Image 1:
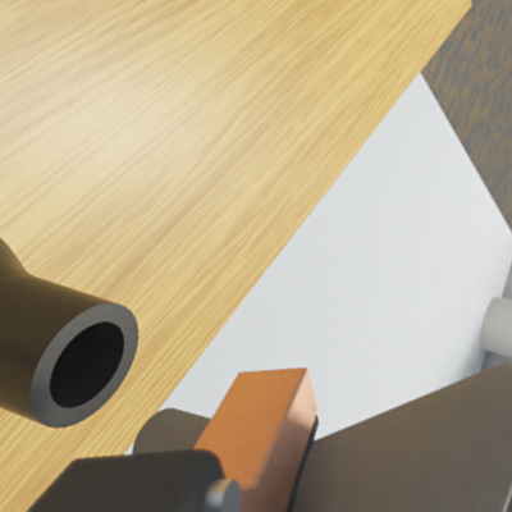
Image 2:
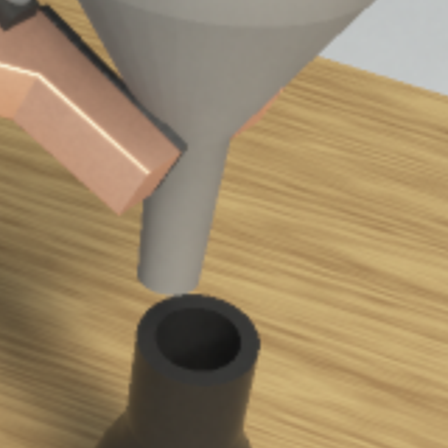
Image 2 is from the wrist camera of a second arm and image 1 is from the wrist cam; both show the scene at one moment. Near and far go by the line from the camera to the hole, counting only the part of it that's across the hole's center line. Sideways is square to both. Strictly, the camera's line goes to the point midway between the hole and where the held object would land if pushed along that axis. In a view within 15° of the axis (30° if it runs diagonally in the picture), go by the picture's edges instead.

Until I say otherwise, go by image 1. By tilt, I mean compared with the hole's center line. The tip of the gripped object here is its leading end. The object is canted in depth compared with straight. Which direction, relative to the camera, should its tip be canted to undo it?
Toward the camera
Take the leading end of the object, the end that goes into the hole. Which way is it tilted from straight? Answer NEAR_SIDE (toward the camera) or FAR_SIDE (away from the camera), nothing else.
FAR_SIDE
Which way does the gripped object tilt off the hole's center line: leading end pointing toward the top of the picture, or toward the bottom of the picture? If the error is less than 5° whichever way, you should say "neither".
neither
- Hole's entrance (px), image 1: (89, 364)
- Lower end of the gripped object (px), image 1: (159, 439)
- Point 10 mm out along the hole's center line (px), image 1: (137, 381)
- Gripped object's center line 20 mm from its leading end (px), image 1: (256, 475)
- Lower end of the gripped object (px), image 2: (168, 276)
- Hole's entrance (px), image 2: (198, 339)
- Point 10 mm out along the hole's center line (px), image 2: (205, 296)
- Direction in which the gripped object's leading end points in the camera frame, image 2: [-0.08, 0.76, 0.64]
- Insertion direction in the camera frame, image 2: [-0.05, 0.64, 0.77]
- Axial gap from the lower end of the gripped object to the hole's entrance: 17 mm
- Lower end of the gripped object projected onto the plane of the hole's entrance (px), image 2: (157, 349)
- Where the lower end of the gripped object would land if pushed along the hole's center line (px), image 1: (77, 407)
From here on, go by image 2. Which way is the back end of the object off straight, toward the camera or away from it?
Away from the camera, by 10.3°.
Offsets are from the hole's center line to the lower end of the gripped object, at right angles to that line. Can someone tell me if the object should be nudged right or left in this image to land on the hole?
It should be nudged right.
